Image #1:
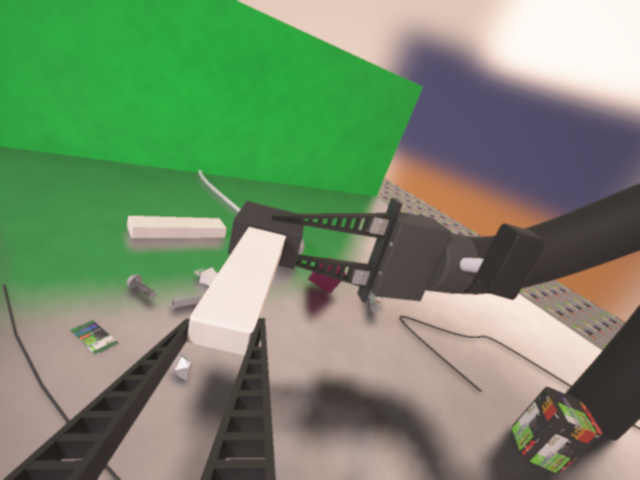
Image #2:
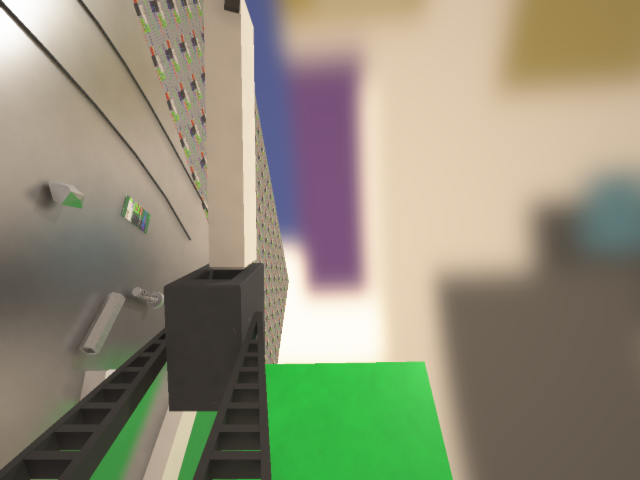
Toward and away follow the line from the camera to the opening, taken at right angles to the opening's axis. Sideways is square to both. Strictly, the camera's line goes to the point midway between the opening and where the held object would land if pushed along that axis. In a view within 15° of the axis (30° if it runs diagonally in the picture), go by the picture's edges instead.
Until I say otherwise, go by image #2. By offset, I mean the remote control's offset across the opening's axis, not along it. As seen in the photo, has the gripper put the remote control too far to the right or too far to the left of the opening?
It has put it too far to the right.
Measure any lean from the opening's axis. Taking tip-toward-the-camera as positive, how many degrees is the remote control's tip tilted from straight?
2 degrees
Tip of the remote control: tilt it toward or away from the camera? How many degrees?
Away, 2°
